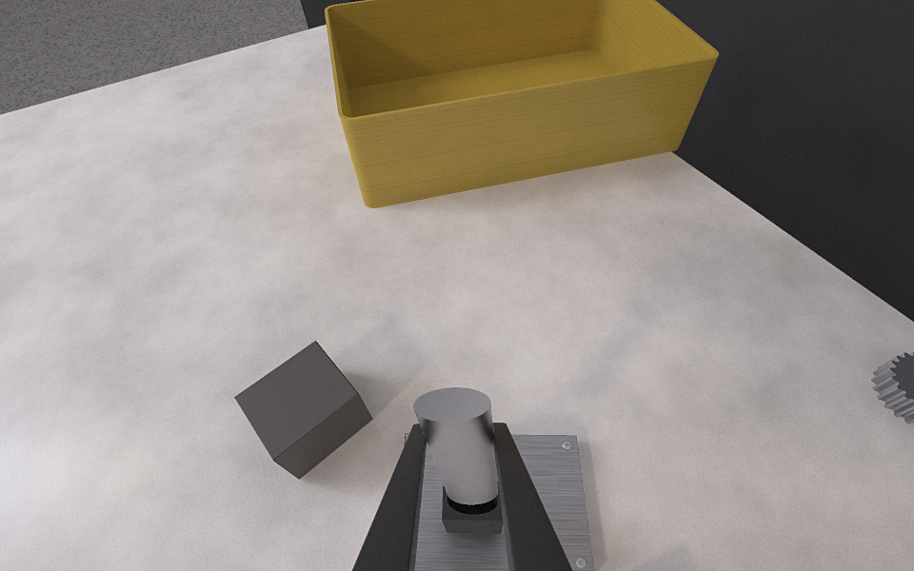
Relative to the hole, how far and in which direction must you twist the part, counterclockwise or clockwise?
Twist it 2° clockwise.
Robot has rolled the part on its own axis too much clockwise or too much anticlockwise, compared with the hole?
anticlockwise
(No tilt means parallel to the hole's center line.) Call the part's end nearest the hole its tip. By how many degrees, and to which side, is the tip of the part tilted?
3° to the right
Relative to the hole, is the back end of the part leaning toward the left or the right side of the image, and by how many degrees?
Toward the left side, 3 degrees
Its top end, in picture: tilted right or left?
left
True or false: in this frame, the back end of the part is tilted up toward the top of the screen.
True
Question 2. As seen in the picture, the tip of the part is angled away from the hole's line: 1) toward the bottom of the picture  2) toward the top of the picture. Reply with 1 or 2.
1
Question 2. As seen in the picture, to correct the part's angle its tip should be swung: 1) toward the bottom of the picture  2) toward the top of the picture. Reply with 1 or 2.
2
